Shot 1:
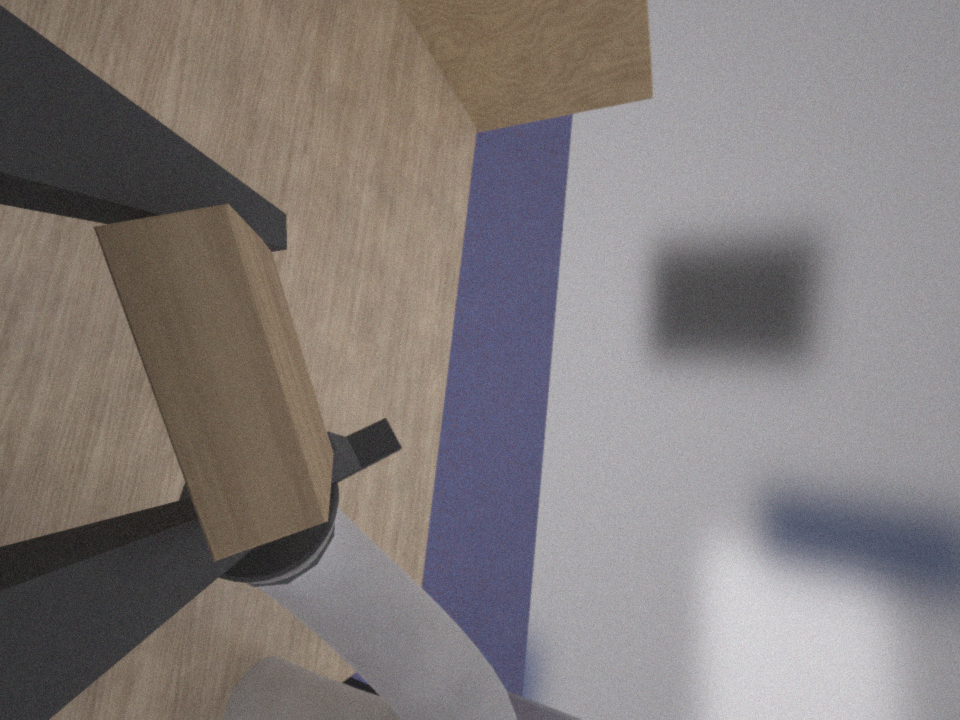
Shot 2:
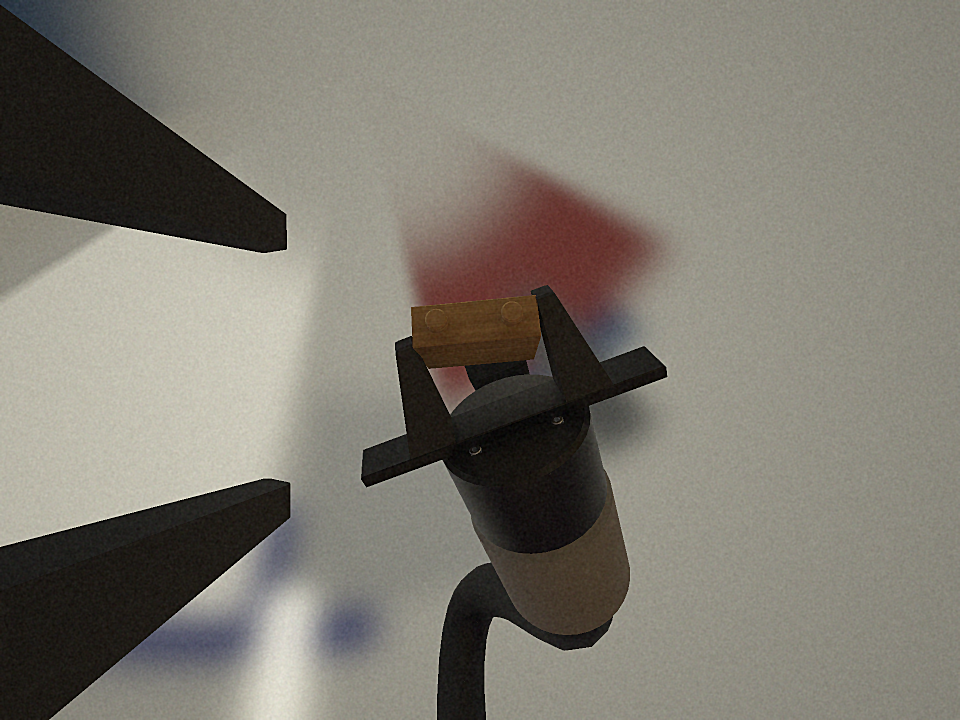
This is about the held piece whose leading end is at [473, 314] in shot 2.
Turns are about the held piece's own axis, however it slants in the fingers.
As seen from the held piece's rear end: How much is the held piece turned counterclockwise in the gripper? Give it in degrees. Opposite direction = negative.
15

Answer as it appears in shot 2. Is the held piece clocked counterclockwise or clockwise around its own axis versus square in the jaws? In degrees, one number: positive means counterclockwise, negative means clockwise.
-15

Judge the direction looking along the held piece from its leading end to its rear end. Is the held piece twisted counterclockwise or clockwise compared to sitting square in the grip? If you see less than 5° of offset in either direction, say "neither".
Clockwise

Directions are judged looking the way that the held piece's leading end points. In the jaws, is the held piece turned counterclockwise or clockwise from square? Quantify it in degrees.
15° counterclockwise
